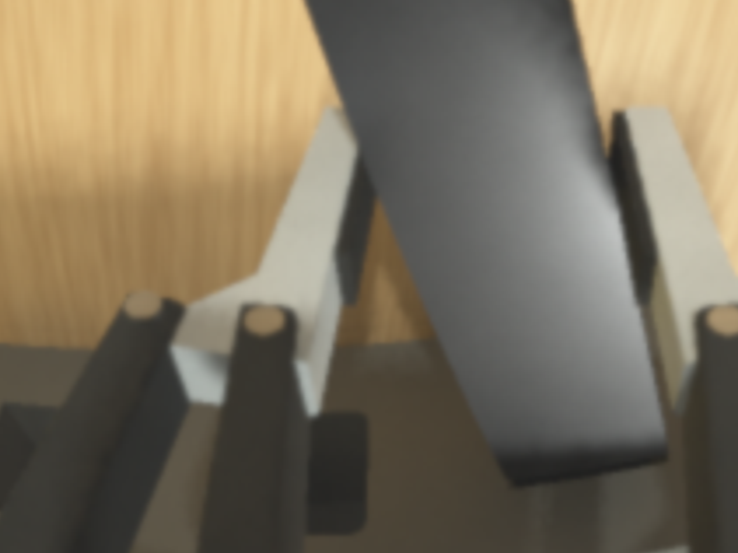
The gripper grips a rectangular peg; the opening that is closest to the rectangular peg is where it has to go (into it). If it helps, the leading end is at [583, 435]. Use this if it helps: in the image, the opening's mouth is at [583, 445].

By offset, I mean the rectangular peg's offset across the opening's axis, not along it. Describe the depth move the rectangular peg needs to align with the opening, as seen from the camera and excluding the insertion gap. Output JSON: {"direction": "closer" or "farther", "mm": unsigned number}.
{"direction": "farther", "mm": 2}
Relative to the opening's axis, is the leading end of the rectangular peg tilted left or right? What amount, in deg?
right, 7°
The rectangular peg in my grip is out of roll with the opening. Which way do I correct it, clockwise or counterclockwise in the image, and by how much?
Counterclockwise, by 5°.
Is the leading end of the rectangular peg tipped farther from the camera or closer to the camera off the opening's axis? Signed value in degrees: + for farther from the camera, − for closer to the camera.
0
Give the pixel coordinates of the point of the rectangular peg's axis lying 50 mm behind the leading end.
[537, 293]
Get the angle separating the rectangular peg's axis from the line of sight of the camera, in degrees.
34°
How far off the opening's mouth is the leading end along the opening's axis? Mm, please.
7 mm
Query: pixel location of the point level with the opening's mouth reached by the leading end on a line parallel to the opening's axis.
[585, 451]
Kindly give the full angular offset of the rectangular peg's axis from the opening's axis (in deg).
7°
